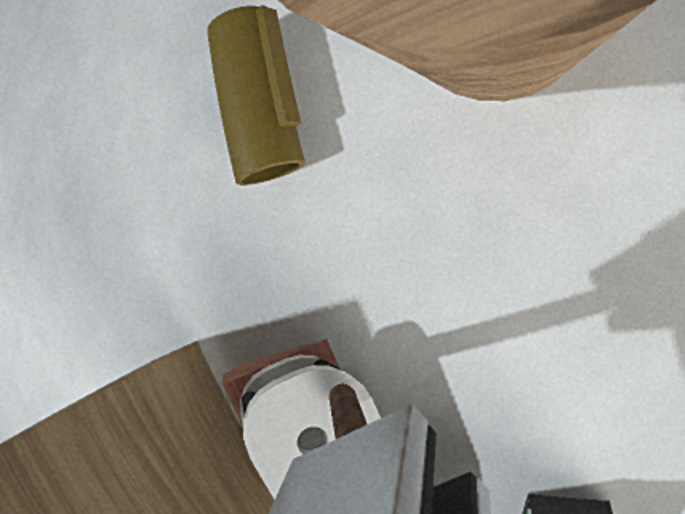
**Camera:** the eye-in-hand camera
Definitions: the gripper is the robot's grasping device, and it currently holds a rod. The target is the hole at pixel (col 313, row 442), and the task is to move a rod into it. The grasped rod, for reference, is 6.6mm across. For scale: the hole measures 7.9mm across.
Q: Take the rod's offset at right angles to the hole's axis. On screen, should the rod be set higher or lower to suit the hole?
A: lower

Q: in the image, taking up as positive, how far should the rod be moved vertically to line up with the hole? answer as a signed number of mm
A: -10.9 mm

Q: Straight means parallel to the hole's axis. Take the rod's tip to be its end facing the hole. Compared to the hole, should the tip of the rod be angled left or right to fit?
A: Left.

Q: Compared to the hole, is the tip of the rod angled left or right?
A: Right.

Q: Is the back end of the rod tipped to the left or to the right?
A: left

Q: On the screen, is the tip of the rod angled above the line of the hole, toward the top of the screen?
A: Yes

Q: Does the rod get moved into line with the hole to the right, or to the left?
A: left

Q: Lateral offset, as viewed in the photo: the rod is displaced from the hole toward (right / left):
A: Right

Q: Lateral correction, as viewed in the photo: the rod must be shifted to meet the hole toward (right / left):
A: Left
